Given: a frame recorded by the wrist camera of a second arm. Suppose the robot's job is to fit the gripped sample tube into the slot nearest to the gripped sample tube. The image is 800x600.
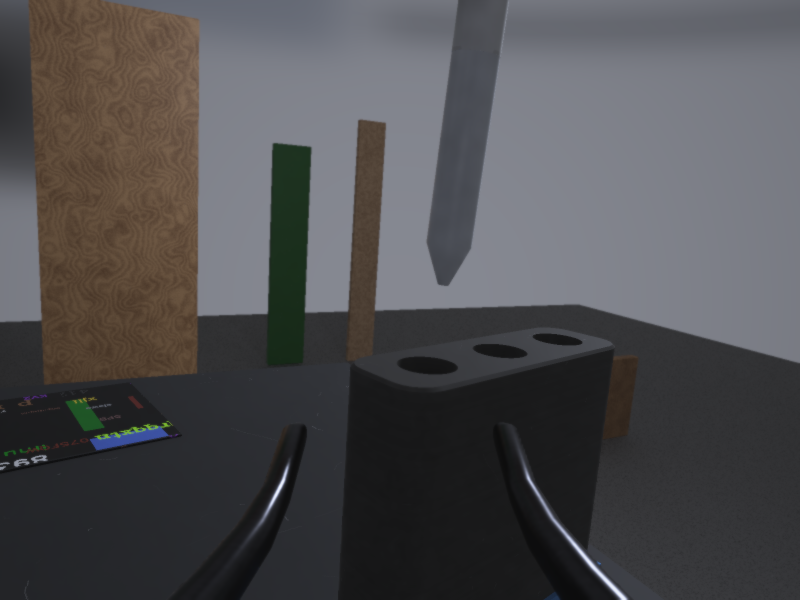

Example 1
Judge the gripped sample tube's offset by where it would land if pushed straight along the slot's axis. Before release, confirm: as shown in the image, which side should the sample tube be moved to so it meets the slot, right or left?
Left
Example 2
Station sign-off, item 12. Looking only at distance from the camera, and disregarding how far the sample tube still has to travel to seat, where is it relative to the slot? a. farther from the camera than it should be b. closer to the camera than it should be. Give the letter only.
a
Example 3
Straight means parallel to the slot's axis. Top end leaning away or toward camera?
toward
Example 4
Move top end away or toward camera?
away
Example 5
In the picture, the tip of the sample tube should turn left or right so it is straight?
right
